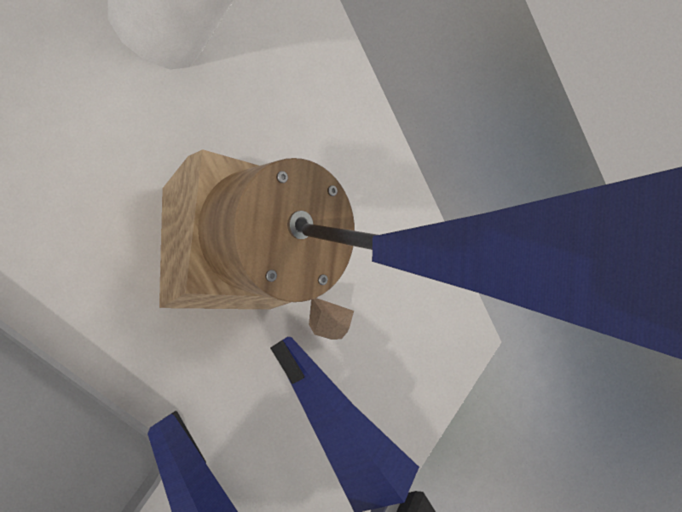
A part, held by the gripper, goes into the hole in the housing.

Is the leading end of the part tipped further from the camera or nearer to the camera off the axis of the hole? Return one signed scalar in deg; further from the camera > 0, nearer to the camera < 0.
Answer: 5
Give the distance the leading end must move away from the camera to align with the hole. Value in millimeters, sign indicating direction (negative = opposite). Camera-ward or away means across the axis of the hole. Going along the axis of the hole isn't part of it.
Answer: 0
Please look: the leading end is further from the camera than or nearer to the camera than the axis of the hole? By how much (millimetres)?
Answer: 0 mm
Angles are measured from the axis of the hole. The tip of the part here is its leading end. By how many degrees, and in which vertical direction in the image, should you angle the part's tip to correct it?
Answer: 6° down
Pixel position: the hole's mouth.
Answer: [301, 224]
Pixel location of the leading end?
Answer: [307, 229]
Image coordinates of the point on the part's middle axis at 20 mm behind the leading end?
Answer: [331, 234]
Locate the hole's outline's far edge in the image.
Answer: [308, 224]
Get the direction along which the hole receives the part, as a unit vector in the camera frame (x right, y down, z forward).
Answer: [-0.64, -0.04, 0.76]
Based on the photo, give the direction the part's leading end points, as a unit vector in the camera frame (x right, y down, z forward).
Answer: [-0.58, -0.15, 0.80]
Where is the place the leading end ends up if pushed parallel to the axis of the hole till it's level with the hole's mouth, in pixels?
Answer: [301, 230]
